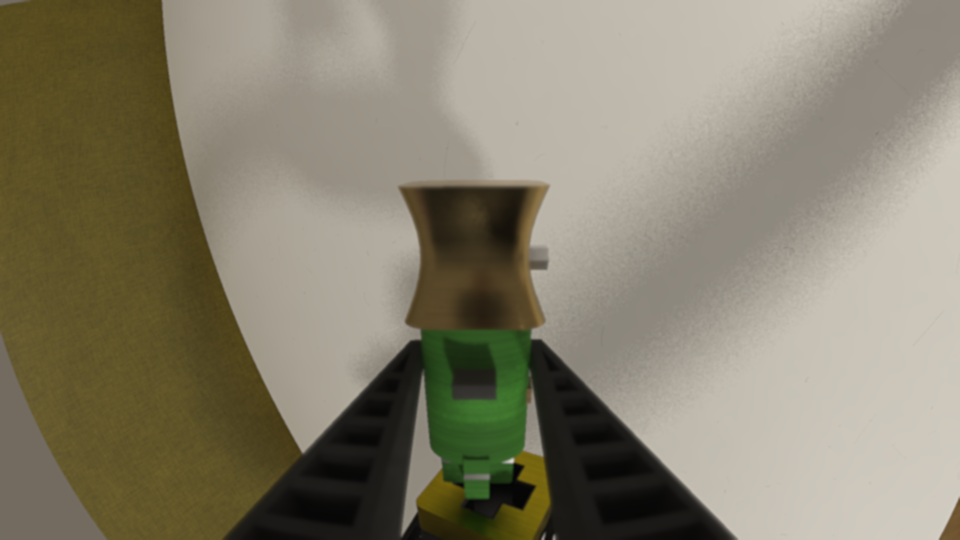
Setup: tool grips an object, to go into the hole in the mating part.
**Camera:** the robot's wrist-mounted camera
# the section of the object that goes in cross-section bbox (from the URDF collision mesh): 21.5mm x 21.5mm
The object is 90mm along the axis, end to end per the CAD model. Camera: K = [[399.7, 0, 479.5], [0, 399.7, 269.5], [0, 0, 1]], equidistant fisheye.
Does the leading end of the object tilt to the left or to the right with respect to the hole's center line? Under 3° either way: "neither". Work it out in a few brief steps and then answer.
Leading end at (477, 475)
50 mm back along its center line: (475, 337)
If it were straight, that would be at (477, 346)
The difference has a component of 1.8 px to the left
At about 3.92 px/mm, that's 1.8 / 3.92 = 0.5 mm
Its rear end leans asin(0.5 / 50) = 1° that way, so its leading end points to the right
Final answer: neither

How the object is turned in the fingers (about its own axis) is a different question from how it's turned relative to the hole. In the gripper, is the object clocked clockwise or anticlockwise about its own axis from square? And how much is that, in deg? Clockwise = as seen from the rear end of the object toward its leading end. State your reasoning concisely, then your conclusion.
Across its leading end, its midline runs from (445, 474) to (509, 475)
Square in the fingers, that would run from (445, 475) to (509, 474)
So it's rolled about 2° clockwise
Final answer: clockwise, 2°

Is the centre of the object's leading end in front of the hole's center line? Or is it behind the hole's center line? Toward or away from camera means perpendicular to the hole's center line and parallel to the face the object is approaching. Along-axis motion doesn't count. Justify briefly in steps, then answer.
Leading end at (477, 475), hole at (494, 485)
Gap along the axis ≈ 9.1 mm
Pushed straight in, it lands at (477, 491)
Its miss has a component of 6.7 px toward the viewer
Scale that way ≈ 2.23 px/mm
Offset = 6.7 / 2.23 = 3.0 mm
Final answer: in front

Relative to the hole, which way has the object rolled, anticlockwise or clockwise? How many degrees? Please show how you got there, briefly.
Across its leading end, its midline runs from (445, 474) to (509, 475)
Matched to the hole, that would run from (450, 465) to (506, 485)
So it's rolled about 26° anticlockwise
Final answer: anticlockwise, 26°

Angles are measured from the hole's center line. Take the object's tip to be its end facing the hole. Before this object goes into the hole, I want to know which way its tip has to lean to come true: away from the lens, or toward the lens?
Away from the lens

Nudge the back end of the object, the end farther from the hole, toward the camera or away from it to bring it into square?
Toward the camera
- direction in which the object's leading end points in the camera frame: [0.01, 0.96, 0.27]
